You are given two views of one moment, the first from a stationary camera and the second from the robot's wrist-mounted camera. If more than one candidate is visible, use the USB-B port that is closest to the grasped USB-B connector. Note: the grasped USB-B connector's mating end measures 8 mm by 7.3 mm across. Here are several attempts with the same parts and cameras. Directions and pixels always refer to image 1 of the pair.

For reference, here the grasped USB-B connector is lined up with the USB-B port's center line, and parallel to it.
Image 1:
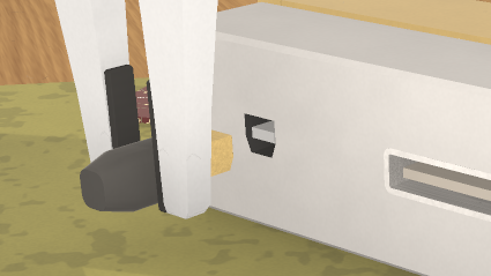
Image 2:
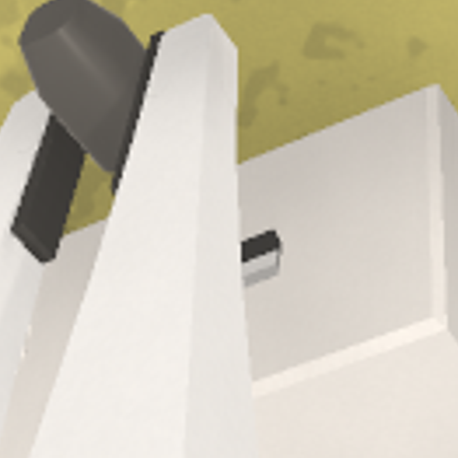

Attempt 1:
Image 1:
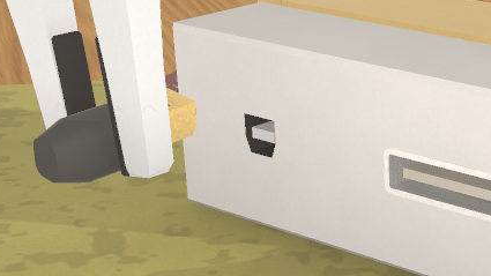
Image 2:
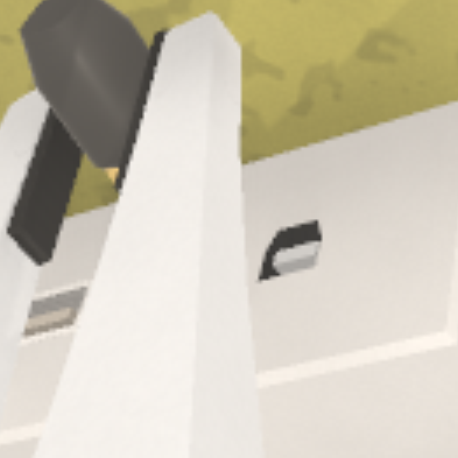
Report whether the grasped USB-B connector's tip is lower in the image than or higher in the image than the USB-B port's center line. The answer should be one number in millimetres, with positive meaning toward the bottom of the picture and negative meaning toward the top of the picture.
-8.6
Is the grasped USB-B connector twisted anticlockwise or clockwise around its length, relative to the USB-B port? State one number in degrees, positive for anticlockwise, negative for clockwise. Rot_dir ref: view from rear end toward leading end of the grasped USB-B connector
-8.3
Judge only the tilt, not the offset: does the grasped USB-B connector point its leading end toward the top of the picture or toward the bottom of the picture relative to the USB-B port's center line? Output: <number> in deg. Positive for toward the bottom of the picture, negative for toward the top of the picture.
-2.4
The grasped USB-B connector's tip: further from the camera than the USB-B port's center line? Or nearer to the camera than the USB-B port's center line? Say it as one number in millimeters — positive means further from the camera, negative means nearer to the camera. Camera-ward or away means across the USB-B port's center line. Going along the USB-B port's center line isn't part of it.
-3.4

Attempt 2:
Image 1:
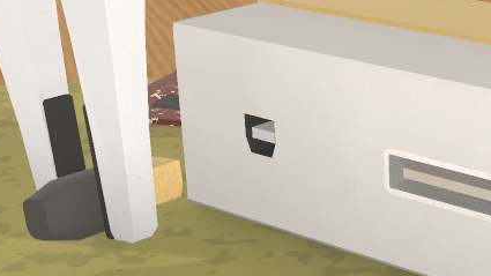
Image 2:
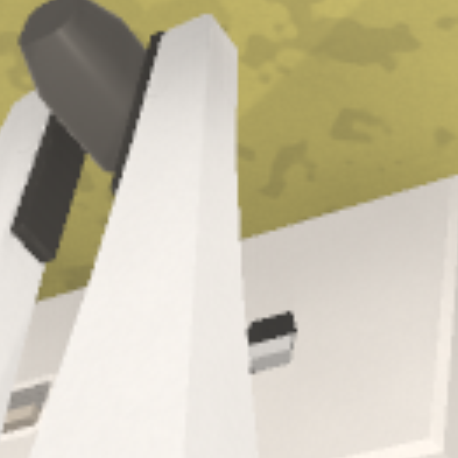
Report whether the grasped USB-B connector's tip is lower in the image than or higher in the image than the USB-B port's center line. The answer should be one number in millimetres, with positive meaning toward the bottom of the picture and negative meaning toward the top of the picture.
1.9
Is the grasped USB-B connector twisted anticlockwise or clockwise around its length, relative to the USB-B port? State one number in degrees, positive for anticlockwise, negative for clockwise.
6.2
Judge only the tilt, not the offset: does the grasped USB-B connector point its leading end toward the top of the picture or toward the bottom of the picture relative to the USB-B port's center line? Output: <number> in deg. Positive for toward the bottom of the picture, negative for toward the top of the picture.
0.0
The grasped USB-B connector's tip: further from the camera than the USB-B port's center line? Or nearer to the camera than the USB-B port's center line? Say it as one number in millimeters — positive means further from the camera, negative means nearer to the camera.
4.4

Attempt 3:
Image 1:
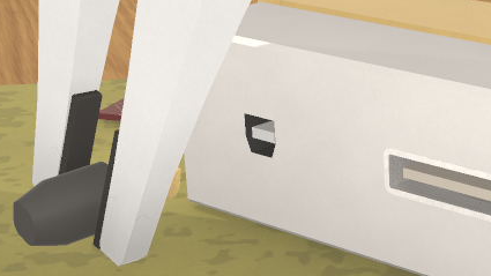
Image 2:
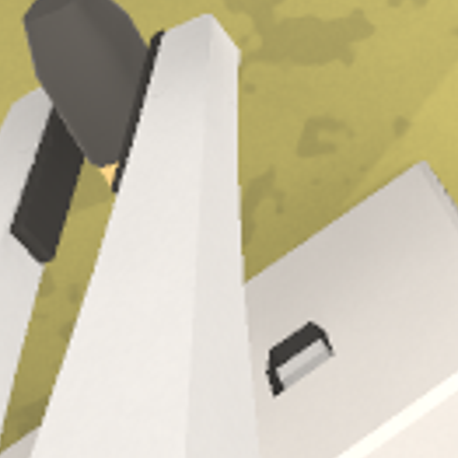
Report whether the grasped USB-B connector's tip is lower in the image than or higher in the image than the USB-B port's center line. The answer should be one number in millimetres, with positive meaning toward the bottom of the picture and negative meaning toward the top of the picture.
1.3
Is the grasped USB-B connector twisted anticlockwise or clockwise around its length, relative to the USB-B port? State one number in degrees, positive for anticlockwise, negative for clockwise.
-19.8
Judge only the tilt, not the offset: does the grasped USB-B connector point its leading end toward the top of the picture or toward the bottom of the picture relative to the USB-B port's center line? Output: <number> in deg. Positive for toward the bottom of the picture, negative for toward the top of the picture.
-0.9
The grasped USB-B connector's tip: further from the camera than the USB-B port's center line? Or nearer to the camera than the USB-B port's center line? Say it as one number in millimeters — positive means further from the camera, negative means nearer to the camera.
0.5

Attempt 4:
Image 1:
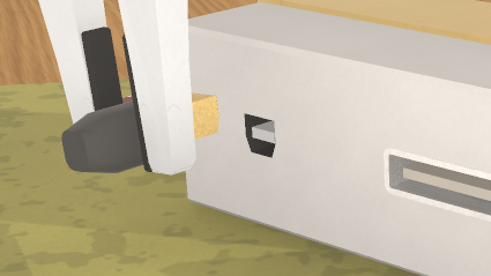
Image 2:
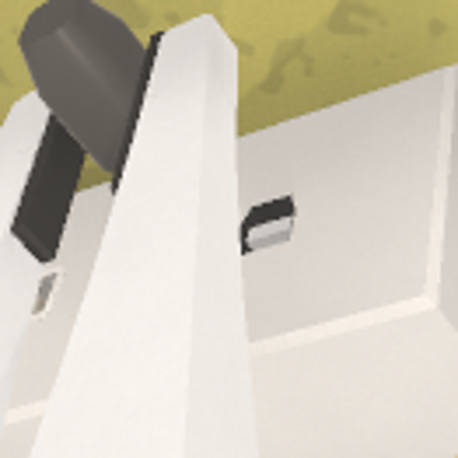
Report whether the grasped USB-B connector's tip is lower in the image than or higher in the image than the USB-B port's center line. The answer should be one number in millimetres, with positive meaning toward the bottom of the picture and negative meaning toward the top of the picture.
-7.4
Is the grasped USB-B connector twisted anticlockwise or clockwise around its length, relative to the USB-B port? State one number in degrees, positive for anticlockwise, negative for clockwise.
5.9
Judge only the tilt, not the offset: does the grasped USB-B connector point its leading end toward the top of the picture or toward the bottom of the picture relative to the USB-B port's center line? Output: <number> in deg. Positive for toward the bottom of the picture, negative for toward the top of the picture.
0.0
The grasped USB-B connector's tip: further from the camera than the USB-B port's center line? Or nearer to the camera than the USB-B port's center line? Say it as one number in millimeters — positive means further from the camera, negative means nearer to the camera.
-2.1
